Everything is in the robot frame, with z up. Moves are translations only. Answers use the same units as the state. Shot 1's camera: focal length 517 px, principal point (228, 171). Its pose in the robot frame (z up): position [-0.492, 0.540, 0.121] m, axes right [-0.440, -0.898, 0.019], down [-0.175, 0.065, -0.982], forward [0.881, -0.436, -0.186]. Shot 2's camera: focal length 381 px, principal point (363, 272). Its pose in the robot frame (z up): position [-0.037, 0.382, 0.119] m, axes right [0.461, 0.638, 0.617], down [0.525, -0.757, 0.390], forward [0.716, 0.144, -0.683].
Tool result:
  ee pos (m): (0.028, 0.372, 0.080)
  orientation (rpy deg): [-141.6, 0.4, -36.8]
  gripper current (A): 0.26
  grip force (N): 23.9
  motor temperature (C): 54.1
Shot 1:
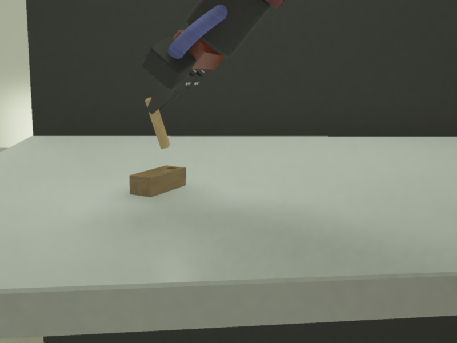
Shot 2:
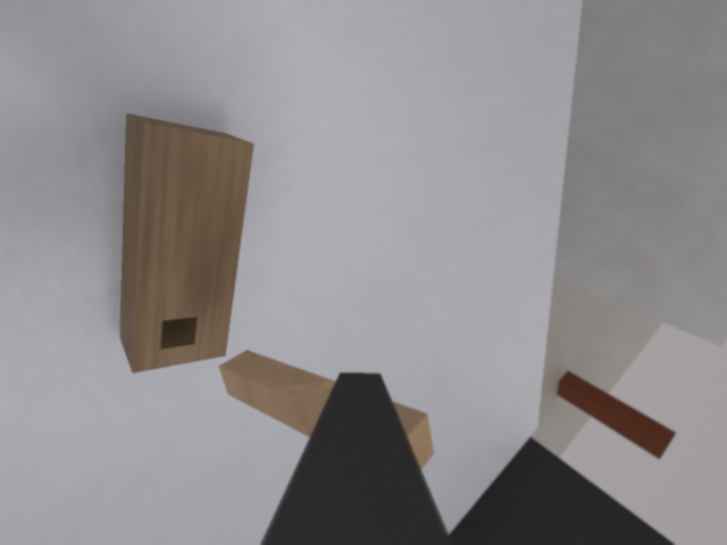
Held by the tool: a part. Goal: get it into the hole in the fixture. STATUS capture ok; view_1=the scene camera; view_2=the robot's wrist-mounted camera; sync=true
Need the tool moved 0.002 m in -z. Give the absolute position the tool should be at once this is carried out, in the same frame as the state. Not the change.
(0.028, 0.372, 0.078)
